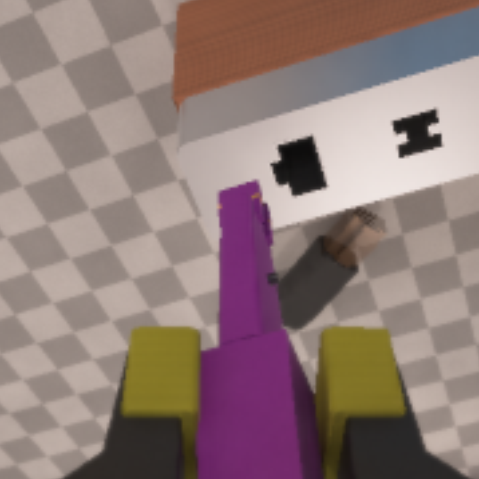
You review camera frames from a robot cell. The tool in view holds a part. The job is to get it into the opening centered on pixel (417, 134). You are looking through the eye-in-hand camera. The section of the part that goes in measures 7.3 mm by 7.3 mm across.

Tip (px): (244, 200)
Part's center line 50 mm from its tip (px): (261, 428)
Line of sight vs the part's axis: 38°
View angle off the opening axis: 33°
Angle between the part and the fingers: 5°
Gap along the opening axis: 17.2 mm
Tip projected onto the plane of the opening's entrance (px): (241, 147)
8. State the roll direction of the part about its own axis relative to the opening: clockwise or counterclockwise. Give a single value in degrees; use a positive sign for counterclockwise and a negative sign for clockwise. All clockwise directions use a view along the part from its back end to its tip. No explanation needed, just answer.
1
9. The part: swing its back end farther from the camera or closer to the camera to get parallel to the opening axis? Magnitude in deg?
Closer, 3°
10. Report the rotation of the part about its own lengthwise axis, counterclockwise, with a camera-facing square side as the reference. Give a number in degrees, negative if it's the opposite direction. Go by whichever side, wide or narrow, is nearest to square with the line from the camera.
15
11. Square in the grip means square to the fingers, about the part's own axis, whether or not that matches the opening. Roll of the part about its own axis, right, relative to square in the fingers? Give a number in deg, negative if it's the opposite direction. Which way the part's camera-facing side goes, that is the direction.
-19
